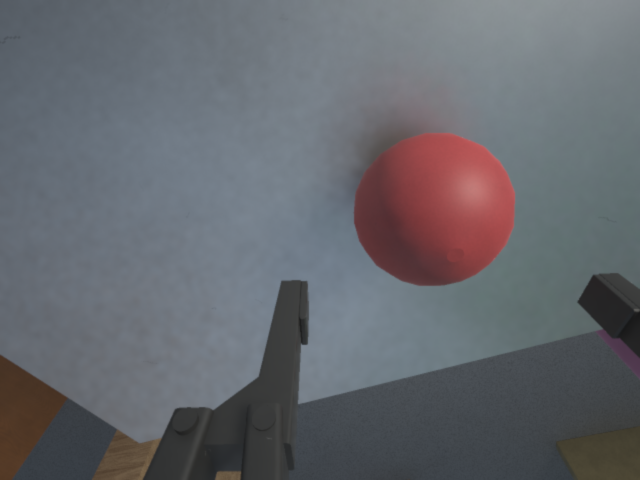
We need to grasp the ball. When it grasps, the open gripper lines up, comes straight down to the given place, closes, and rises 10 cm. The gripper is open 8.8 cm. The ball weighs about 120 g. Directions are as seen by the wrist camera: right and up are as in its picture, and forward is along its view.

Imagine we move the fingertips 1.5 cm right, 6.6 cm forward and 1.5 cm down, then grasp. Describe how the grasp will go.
The fingers miss it, and close on air.

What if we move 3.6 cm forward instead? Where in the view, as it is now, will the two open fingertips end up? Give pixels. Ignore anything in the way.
(311, 279) and (513, 275)
